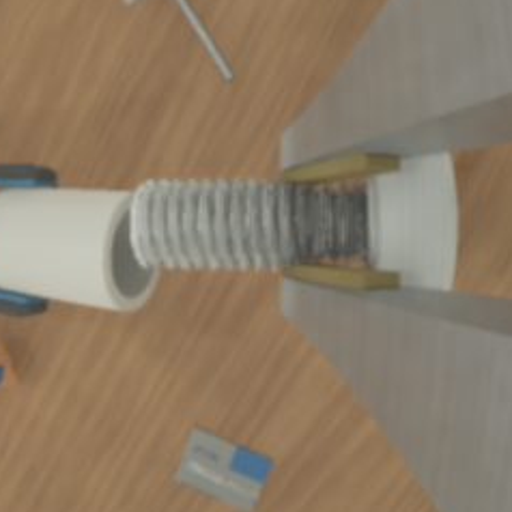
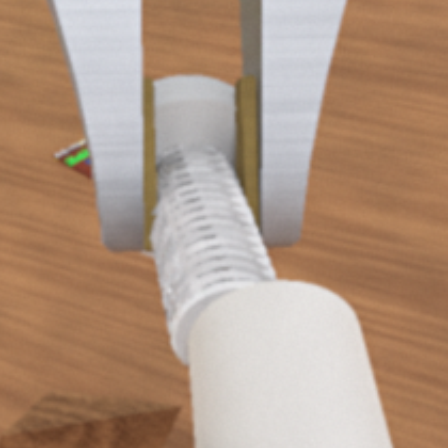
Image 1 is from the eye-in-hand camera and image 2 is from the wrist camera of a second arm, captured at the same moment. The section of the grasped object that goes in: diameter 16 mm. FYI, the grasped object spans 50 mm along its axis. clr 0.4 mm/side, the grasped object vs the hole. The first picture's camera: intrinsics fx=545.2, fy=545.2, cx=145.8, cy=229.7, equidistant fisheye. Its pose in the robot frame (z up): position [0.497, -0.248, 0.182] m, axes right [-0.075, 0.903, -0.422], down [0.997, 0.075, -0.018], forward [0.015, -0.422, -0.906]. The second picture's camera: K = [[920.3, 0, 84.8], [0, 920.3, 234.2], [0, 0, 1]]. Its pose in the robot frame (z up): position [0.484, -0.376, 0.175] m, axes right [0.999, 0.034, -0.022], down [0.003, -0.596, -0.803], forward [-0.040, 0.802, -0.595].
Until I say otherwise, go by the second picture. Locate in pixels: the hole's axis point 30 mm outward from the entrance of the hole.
(248, 195)
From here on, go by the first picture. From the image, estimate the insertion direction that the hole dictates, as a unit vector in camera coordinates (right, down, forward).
[-0.87, -0.07, 0.48]
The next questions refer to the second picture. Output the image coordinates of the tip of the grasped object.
(231, 334)
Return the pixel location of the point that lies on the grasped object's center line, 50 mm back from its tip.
(181, 154)
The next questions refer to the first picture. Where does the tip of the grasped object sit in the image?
(146, 224)
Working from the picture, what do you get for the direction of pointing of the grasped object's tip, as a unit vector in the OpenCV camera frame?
[-0.94, 0.00, 0.35]
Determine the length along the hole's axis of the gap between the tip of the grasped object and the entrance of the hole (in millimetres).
1.5 mm
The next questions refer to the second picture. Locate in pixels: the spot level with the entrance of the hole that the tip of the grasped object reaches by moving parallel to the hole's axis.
(232, 343)
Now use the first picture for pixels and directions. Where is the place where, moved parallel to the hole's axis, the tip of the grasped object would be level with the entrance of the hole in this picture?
(138, 223)
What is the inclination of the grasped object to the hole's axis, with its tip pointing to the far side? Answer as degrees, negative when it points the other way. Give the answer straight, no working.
-8
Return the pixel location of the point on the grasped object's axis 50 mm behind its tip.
(438, 223)
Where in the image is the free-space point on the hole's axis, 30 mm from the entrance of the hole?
(302, 269)
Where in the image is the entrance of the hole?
(136, 252)
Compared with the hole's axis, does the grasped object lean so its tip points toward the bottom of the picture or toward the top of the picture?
down
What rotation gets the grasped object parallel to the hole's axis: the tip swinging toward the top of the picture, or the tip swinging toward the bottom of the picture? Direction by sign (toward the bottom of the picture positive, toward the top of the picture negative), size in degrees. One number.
-5
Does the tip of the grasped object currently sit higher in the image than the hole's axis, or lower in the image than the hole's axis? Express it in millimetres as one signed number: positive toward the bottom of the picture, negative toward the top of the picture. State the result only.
-5.1
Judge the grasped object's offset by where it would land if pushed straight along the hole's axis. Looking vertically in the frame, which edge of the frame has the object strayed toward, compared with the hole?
The top edge
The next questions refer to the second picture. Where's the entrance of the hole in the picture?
(273, 342)
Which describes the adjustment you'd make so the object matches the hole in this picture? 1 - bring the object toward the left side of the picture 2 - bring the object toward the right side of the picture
2
